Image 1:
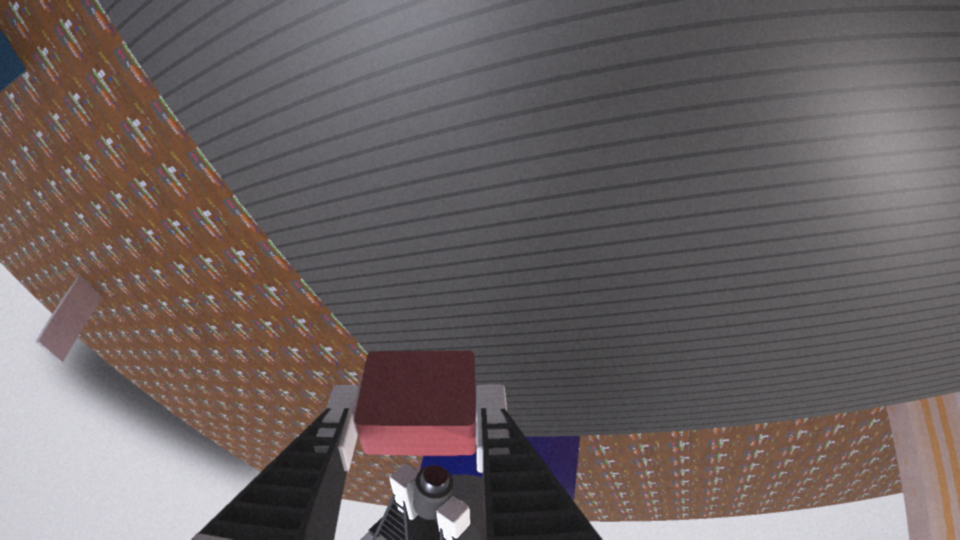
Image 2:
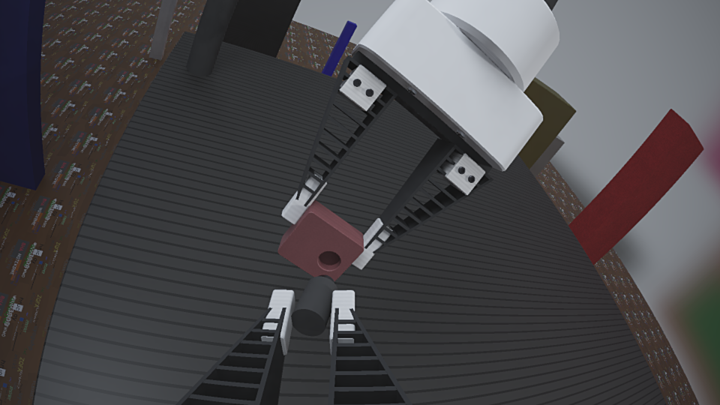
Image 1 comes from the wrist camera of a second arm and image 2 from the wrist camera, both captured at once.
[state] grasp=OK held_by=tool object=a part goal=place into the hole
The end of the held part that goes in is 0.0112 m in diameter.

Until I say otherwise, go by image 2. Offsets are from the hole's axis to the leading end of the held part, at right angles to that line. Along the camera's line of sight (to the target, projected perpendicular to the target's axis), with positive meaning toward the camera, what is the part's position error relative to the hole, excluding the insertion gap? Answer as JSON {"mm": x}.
{"mm": 8}
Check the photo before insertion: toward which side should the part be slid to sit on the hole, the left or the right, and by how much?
The right, 1 mm
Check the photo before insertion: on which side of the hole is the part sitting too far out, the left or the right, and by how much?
The left, 1 mm
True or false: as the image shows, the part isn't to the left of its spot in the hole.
False
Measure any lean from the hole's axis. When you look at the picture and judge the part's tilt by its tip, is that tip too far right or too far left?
The tip is too far right.
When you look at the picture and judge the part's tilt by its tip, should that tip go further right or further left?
The tip should go further left.
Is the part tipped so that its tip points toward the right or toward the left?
Its tip points toward the right.
